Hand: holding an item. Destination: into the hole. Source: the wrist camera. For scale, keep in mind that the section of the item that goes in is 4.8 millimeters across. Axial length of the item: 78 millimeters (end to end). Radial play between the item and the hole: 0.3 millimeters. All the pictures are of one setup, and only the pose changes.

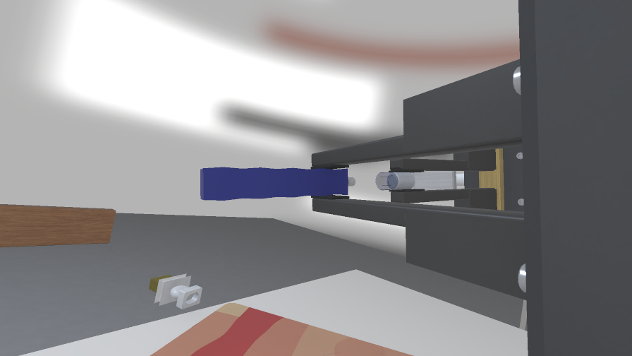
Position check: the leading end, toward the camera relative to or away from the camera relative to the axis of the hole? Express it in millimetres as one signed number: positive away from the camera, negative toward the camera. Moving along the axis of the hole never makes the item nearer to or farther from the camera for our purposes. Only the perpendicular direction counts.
0
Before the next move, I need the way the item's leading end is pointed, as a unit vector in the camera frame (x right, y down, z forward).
[0.87, -0.01, 0.49]
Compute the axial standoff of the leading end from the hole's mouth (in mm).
21

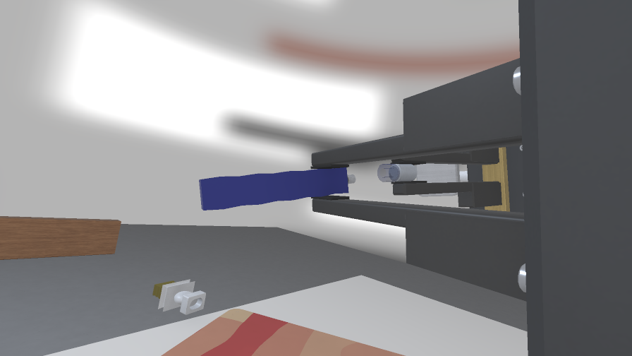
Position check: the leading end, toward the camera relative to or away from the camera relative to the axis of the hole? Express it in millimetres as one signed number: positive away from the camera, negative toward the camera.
0
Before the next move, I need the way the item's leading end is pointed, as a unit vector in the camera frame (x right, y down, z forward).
[0.89, -0.08, 0.45]
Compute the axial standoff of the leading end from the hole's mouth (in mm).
21
